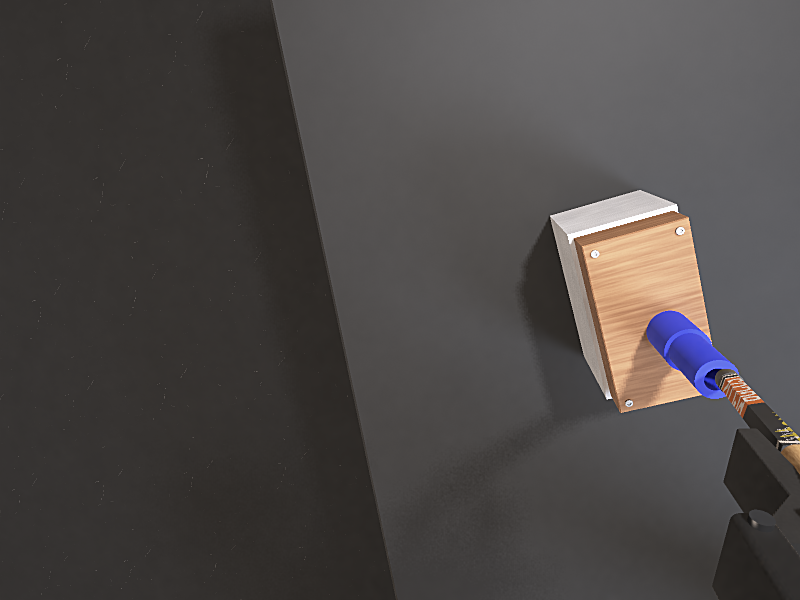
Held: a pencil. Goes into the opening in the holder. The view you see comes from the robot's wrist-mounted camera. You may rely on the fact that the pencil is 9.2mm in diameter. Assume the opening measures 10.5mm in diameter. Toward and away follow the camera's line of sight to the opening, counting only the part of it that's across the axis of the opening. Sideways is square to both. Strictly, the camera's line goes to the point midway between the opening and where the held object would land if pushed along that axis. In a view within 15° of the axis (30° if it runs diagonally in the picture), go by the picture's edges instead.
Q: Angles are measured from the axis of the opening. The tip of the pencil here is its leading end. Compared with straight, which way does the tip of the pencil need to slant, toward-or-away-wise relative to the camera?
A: Toward the camera

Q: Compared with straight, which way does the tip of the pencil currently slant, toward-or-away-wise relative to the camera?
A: Away from the camera

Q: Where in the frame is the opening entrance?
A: (716, 379)

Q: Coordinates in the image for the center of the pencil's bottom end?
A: (726, 378)

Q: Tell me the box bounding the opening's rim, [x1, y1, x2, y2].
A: [704, 368, 729, 390]

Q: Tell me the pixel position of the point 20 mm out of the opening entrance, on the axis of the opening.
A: (737, 399)

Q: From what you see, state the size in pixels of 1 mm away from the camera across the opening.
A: 2.2

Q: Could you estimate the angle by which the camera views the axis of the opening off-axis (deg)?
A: 32°

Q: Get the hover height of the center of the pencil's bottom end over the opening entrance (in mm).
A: 8 mm

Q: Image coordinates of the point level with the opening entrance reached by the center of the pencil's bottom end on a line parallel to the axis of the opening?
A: (718, 371)

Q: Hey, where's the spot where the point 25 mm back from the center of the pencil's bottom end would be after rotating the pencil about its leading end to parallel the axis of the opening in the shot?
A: (754, 405)
